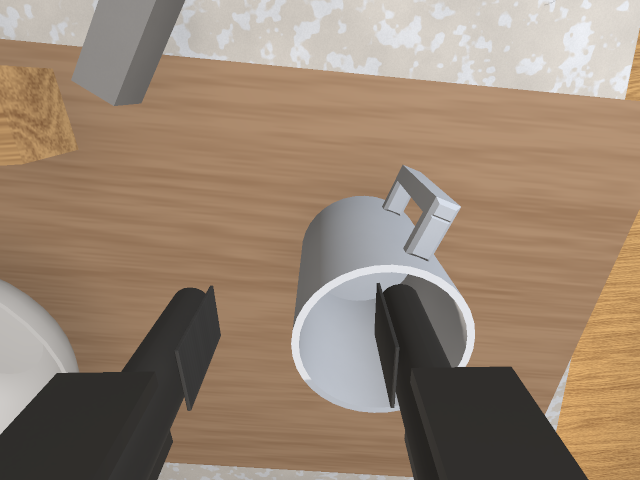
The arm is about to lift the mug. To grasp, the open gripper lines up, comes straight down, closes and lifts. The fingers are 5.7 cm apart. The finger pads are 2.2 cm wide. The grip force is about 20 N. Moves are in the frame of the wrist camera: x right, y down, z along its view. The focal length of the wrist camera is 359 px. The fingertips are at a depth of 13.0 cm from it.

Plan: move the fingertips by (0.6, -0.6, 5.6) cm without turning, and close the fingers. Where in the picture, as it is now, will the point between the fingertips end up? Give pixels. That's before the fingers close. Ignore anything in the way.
(314, 277)

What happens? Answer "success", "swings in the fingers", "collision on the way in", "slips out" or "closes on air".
success

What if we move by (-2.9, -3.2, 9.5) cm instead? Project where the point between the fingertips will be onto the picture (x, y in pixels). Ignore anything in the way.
(260, 228)

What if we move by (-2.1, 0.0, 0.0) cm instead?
(238, 309)

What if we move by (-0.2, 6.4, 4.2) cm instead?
(298, 428)

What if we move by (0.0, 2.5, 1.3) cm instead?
(298, 367)

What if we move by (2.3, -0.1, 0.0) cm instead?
(360, 307)

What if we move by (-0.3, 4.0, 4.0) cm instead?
(296, 377)

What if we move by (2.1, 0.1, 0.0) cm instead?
(354, 312)

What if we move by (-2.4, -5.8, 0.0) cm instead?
(228, 148)
